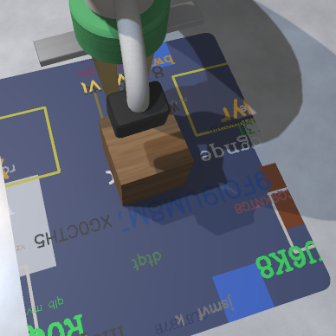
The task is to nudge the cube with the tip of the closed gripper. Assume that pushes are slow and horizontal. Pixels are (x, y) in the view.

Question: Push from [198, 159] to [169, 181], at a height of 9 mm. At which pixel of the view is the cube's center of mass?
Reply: [143, 154]

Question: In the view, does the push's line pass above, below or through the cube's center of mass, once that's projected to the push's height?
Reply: Below it

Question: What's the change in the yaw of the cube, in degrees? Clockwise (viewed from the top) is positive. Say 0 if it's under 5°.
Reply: 28
